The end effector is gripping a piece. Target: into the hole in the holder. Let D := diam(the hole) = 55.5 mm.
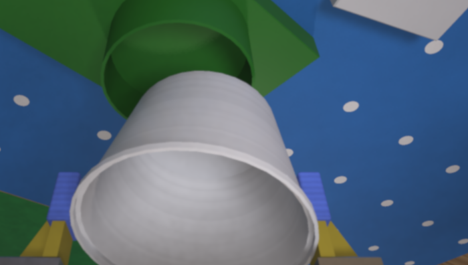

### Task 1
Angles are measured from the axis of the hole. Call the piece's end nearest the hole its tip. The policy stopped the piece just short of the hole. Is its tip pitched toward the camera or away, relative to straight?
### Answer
Its tip is pitched away from the camera.
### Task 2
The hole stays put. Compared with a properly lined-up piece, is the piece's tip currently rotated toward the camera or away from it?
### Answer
The tip is rotated 7° away from the camera.
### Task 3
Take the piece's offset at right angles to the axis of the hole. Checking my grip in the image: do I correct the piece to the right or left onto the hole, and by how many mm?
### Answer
Left, 9.6 mm
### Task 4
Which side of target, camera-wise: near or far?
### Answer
Far.
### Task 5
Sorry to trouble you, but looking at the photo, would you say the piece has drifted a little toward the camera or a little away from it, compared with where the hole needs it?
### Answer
away
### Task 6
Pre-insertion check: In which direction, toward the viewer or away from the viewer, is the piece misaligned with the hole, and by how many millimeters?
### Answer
Away from the viewer, 10.9 mm
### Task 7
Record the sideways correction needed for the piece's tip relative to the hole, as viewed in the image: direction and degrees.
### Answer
Left, 6°
